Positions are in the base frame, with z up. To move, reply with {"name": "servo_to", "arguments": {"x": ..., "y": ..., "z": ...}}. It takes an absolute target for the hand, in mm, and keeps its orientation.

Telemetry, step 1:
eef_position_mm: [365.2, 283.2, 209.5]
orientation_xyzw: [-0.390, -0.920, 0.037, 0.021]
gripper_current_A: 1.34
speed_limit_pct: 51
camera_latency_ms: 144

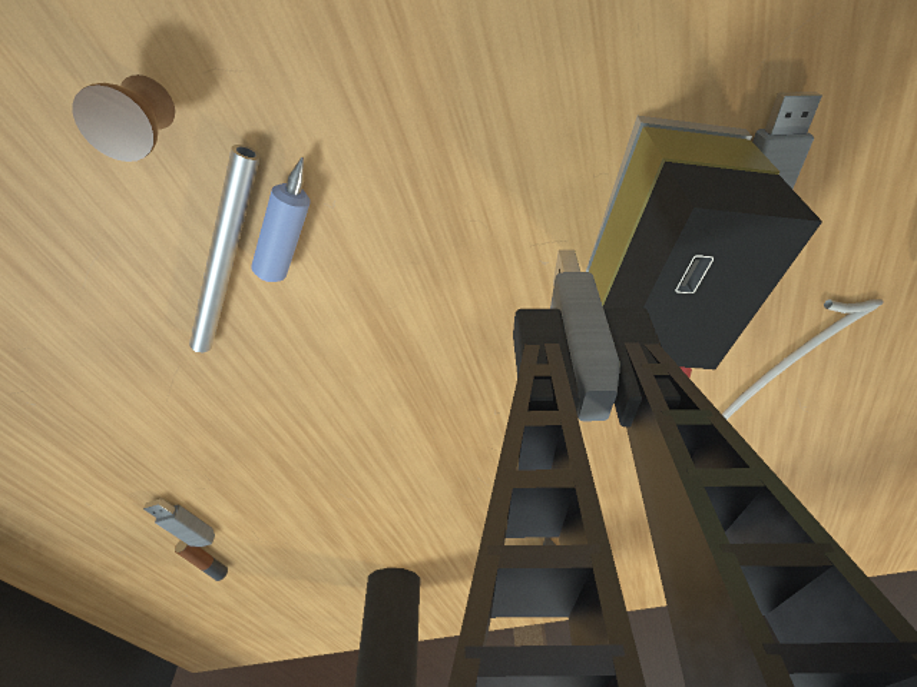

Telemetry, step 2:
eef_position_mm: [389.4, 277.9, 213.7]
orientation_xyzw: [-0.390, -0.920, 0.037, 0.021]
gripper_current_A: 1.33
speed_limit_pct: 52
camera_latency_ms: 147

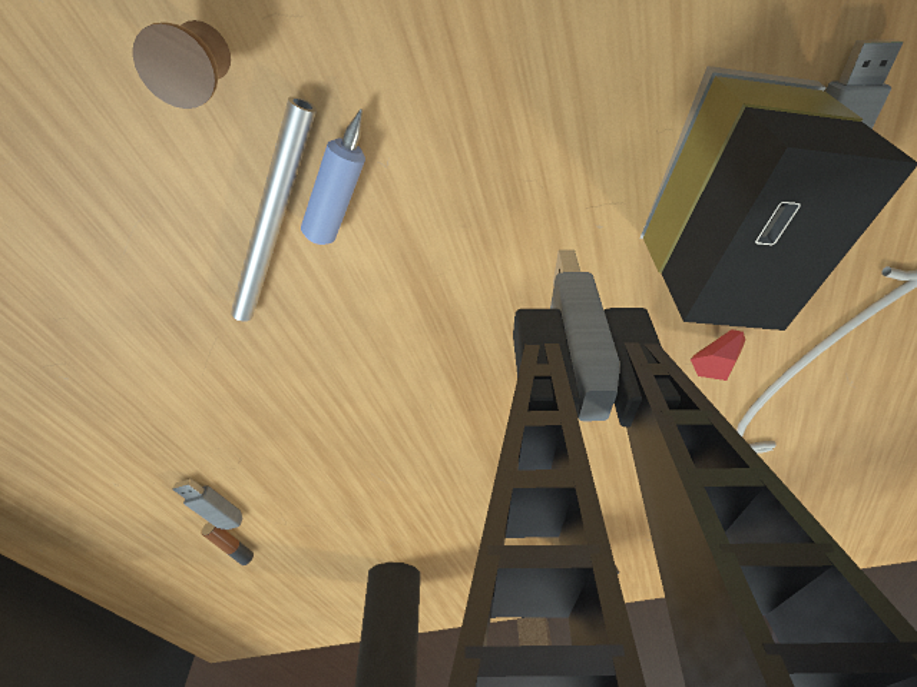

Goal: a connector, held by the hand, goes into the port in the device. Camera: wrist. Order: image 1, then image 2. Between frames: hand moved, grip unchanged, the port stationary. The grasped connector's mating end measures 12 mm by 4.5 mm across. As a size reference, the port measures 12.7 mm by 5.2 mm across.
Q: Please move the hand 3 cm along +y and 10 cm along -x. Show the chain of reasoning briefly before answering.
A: Now at [389.4, 277.9, 213.7]
Move by [-100.0, 30.0, 0.0]
x: 389.4 - 100.0 = 289.4
y: 277.9 + 30.0 = 307.9
z: 213.7 + 0.0 = 213.7
Answer: {"name": "servo_to", "arguments": {"x": 289.4, "y": 307.9, "z": 213.7}}
